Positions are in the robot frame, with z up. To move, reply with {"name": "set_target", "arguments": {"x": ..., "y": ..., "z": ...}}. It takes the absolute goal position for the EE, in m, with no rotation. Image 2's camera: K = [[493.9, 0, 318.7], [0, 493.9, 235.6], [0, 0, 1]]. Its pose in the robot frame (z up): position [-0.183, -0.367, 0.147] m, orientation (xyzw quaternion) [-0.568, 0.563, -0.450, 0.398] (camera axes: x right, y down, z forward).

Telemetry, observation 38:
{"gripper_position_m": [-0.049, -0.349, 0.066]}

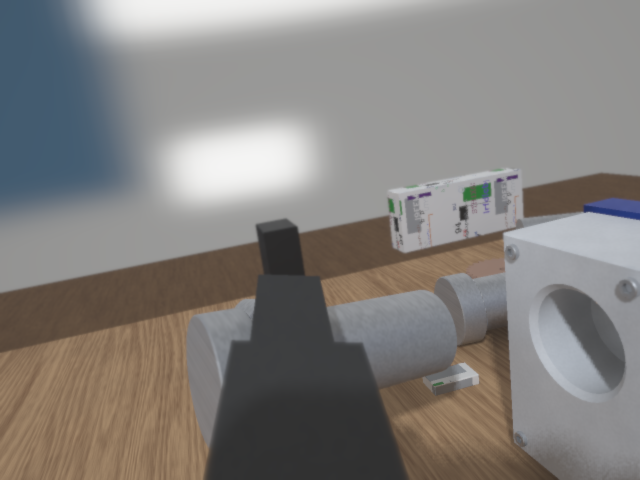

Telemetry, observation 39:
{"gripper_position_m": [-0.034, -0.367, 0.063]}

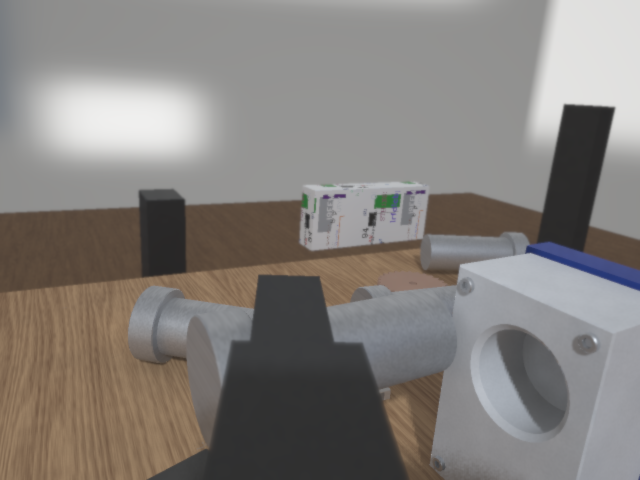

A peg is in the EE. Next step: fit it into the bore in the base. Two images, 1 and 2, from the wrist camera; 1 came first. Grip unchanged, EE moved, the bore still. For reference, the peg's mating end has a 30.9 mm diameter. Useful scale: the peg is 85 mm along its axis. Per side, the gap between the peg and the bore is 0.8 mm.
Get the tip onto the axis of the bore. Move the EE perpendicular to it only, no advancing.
{"name": "set_target", "arguments": {"x": -0.068, "y": -0.385, "z": 0.063}}
